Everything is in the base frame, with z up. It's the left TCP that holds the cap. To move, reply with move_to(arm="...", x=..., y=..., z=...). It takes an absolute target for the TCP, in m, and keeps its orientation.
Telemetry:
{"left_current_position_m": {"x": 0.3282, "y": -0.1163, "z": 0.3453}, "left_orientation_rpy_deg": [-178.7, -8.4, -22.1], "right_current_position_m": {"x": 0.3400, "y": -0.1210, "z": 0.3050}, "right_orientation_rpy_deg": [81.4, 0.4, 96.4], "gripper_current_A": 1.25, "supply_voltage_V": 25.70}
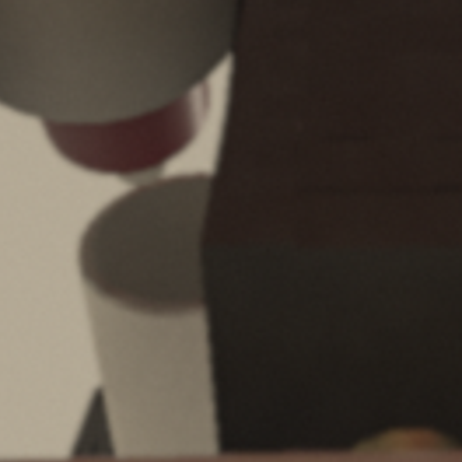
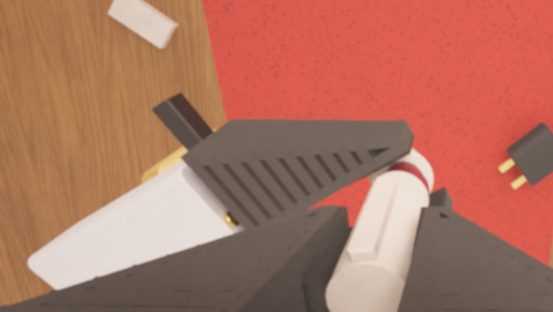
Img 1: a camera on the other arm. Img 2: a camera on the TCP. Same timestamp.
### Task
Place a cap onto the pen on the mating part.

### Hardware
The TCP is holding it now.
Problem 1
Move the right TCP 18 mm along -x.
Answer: move_to(arm="right", x=0.3220, y=-0.1210, z=0.3050)
